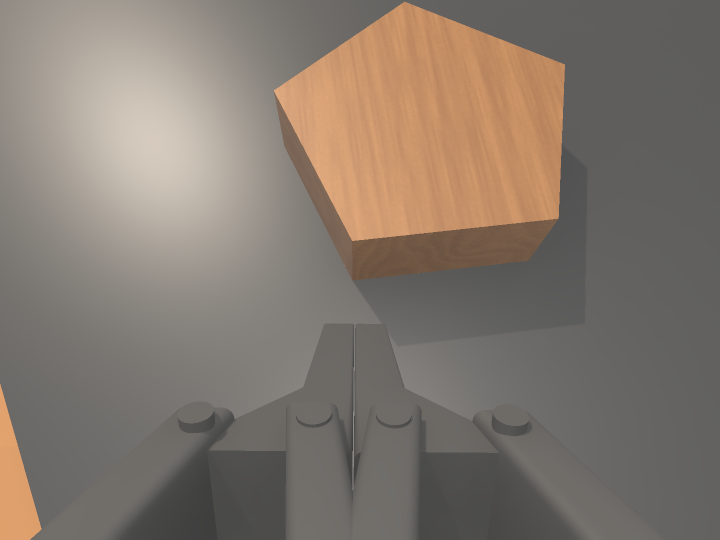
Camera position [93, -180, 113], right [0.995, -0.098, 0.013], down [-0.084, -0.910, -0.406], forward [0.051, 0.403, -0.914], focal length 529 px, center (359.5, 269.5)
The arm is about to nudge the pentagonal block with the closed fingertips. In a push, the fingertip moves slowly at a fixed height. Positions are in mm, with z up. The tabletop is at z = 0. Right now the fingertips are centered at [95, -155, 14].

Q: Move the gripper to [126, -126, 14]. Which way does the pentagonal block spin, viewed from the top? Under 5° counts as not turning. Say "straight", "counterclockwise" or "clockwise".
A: counterclockwise

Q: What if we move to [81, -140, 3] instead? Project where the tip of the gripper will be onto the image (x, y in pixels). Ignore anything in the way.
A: [284, 314]

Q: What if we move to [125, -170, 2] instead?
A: [507, 437]

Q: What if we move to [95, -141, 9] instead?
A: [347, 303]
